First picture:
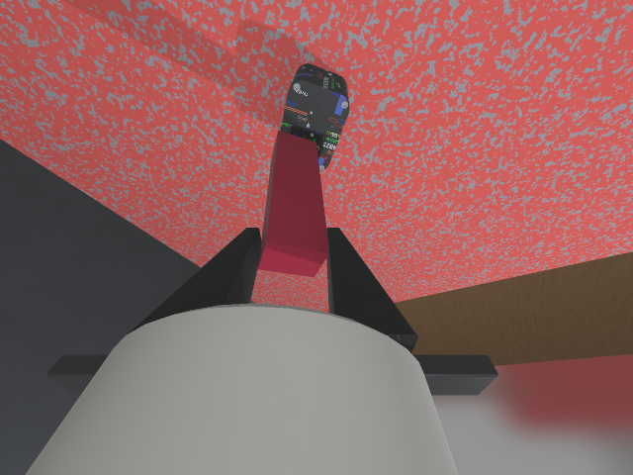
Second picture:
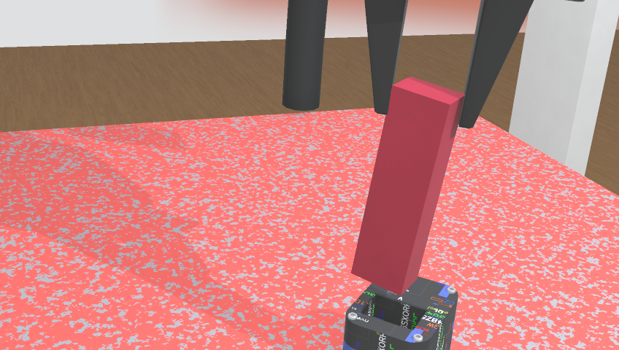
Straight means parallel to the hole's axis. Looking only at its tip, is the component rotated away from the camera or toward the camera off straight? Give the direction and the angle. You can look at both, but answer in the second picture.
Away from the camera, 2°
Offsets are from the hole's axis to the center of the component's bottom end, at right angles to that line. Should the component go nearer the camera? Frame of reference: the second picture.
Yes
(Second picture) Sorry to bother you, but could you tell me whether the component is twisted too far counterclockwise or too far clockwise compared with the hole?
Clockwise
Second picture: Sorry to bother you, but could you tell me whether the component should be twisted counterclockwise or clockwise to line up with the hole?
Counterclockwise
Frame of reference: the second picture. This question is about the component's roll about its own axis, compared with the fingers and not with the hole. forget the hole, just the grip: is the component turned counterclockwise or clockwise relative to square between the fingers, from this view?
clockwise
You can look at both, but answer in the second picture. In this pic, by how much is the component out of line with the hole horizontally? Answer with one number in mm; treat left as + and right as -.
+7.3 mm
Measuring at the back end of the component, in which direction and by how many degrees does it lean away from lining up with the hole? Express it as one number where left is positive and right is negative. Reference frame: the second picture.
-6°
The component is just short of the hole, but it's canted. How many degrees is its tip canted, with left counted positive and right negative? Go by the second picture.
+6°
